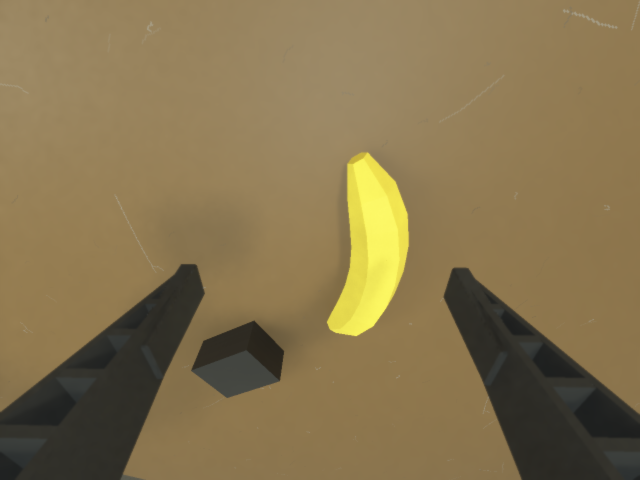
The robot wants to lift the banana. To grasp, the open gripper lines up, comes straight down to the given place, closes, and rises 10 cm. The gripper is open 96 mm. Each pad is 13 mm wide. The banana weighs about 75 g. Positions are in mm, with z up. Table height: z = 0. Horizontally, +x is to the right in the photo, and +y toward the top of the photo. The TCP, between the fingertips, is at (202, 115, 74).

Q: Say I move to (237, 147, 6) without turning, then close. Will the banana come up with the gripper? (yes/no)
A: no

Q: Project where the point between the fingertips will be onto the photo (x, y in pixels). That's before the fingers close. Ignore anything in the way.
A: (392, 148)

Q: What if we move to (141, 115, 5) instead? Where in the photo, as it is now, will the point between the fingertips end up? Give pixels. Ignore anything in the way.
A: (222, 201)

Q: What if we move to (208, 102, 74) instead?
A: (339, 306)

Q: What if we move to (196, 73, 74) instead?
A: (311, 348)

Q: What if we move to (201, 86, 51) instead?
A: (322, 294)

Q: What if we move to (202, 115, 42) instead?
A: (324, 236)

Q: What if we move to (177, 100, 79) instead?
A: (262, 316)

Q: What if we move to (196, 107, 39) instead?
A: (311, 246)
